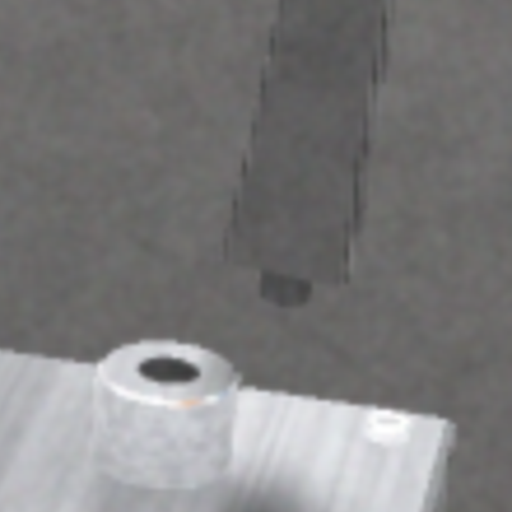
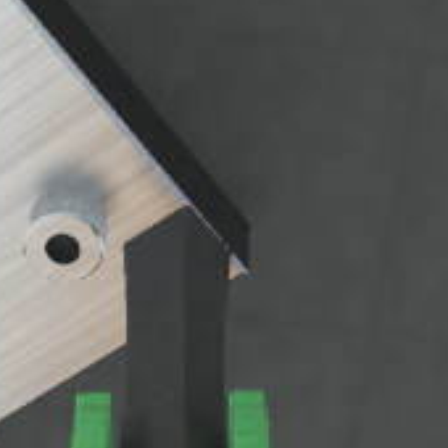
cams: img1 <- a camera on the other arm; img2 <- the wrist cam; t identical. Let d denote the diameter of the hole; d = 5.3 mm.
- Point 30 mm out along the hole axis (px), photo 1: (197, 33)
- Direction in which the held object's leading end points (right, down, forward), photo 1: [-0.10, 0.88, 0.46]

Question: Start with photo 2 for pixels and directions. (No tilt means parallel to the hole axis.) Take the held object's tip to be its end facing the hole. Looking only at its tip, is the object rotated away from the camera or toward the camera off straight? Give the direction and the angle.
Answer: Toward the camera, 3°
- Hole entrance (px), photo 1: (168, 370)
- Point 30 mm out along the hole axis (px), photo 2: (36, 364)
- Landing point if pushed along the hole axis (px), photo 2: (178, 228)
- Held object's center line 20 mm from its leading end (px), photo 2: (176, 314)
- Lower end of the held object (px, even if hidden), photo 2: (177, 232)

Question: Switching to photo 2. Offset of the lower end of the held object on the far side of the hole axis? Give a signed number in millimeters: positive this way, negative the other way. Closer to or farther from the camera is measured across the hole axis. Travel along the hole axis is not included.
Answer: -7

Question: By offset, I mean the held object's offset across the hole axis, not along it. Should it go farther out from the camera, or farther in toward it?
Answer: Farther out from the camera, 7 mm.
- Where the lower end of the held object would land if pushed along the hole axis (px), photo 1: (281, 308)

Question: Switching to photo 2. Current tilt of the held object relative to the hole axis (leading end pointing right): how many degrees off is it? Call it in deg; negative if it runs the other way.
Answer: -3
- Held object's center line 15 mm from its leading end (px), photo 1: (312, 139)

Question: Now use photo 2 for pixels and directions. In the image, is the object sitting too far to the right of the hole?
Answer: Yes
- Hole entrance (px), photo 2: (63, 249)
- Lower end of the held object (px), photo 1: (282, 295)

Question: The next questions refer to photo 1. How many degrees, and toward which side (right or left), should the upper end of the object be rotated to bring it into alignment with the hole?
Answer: 4° to the left

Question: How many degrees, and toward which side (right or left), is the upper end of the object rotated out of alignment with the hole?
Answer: 4° to the right
